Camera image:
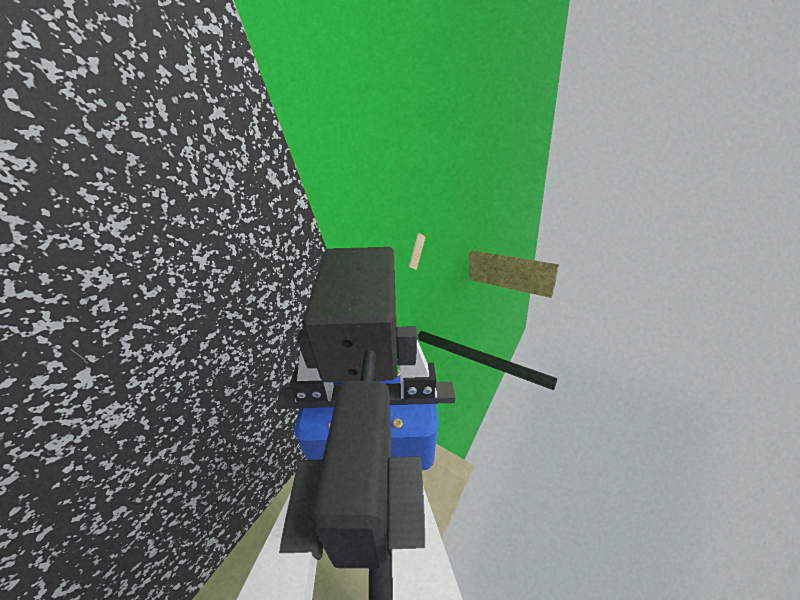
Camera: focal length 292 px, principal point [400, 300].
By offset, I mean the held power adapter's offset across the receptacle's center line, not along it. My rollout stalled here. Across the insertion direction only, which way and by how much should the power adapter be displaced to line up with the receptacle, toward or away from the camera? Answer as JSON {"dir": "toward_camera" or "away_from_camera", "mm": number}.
{"dir": "away_from_camera", "mm": 5}
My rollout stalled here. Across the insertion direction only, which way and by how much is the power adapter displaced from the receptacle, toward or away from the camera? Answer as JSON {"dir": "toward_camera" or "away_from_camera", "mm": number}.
{"dir": "toward_camera", "mm": 5}
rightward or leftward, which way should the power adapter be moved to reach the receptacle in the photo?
leftward
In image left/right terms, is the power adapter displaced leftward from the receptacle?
No
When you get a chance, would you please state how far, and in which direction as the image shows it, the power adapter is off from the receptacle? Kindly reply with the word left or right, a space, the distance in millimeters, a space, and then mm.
right 9 mm
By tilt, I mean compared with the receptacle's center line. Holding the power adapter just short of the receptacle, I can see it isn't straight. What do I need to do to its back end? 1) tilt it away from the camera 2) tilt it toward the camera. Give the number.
1
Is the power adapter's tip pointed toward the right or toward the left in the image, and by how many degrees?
Toward the right, 3°
